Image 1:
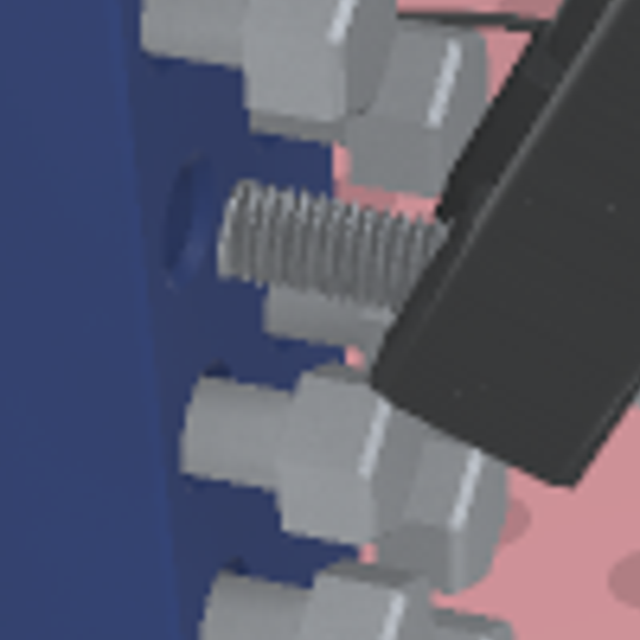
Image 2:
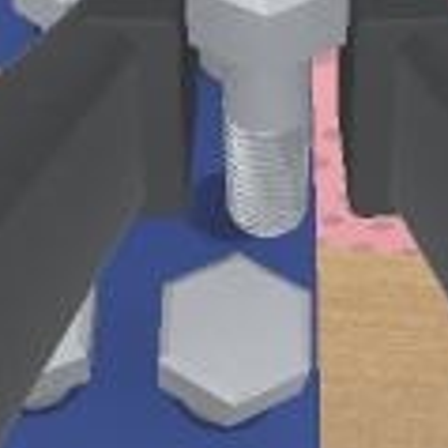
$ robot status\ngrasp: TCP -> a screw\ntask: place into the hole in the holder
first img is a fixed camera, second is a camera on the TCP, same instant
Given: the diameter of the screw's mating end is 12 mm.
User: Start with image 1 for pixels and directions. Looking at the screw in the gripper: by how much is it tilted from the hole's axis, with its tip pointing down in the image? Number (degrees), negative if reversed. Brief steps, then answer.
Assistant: Tip at (230, 227)
20 mm back along its center line: (402, 263)
If it were straight, that would be at (397, 256)
The difference has a component of 5.8 px down in the image
At about 8.97 px/mm, that's 5.8 / 8.97 = 0.6 mm
Its tail end leans asin(0.6 / 20) = 2° that way, so its tip points up in the image
So: -2

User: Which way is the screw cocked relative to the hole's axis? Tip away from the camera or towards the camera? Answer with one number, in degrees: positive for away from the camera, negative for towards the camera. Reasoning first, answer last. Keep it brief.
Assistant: If it were straight, the screw would be seen about 71° from end-on
It's seen about 80° from end-on
Its tail end leans 80 - 71 = 9° away from the camera, so its tip points towards the camera
So: -9

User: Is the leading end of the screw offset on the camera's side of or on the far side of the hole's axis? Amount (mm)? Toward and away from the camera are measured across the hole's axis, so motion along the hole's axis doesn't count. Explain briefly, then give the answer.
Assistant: Image 1: tip at (230, 227), hole at (188, 221)
Image 2: tip at (267, 206), hole at (228, 200)
Let g be the gap along the axis, d the offset away from image 1's camera, and s the offset downward in image 1
s ≈ -0.2 mm
In image 1 it looks 4.8 mm out along the axis: 0.94 g + 0.33 d = 4.8
In image 2 it looks 5.8 mm across the axis (right is positive): -0.84 d + 0.55 s = 5.8
Solving: g = 7.6 mm, d = -7.0 mm
So: Camera's side, 7.0 mm

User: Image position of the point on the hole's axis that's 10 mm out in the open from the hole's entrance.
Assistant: (270, 235)

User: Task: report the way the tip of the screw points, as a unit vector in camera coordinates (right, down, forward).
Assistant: [-0.96, -0.22, 0.19]

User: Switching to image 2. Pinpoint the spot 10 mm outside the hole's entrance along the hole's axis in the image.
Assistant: (233, 170)

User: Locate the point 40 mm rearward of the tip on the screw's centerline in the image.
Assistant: (267, 22)

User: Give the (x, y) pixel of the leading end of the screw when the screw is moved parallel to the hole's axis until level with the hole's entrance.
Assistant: (262, 228)

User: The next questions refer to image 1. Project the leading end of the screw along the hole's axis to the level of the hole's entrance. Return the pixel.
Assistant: (168, 216)
